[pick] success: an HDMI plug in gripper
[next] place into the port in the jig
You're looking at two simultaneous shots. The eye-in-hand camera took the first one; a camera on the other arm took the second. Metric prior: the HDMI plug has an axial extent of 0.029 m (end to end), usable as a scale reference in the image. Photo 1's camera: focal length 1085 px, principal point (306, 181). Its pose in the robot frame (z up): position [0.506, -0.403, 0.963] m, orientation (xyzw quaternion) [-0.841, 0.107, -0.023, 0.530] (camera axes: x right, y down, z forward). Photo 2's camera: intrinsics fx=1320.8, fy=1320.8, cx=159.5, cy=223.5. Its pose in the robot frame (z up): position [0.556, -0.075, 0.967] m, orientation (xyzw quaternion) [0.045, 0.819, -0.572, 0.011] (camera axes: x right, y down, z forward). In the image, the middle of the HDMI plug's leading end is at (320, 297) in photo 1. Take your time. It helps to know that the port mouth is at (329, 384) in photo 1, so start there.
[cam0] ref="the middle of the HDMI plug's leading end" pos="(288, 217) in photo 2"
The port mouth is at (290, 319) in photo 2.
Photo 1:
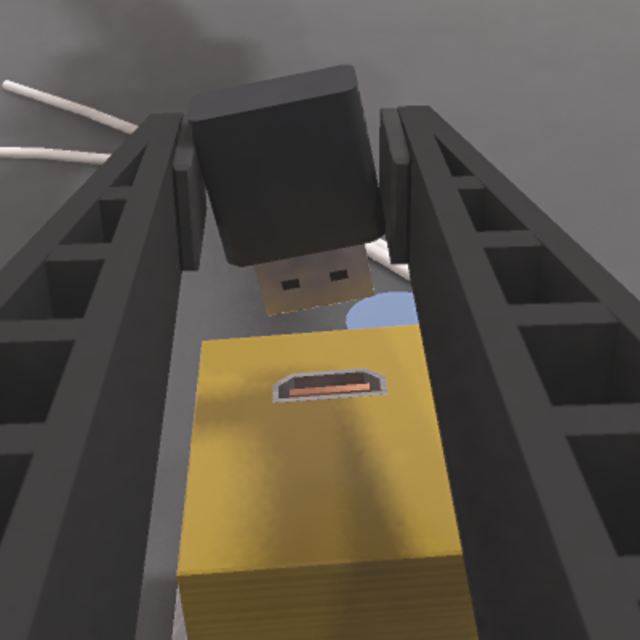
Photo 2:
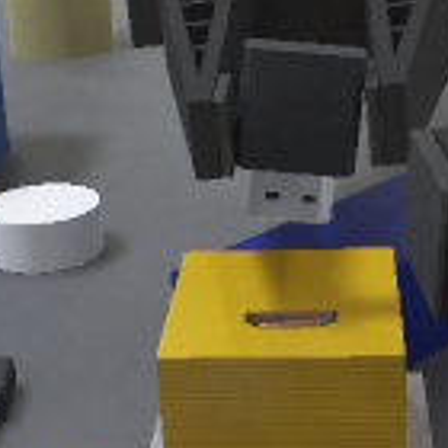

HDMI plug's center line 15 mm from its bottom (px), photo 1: (296, 198)
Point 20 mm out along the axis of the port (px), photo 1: (319, 260)
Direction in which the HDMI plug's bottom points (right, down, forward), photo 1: [0.20, 0.86, 0.46]
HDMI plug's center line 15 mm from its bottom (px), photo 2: (297, 132)
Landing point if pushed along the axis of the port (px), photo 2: (292, 309)
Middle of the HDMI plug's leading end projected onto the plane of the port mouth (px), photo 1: (329, 404)

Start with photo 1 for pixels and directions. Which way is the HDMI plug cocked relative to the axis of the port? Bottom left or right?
Right

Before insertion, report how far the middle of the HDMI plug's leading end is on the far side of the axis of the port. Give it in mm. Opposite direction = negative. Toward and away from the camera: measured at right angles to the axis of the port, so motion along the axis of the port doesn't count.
-4.4

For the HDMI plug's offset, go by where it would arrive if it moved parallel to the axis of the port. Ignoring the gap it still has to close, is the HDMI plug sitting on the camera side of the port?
Yes
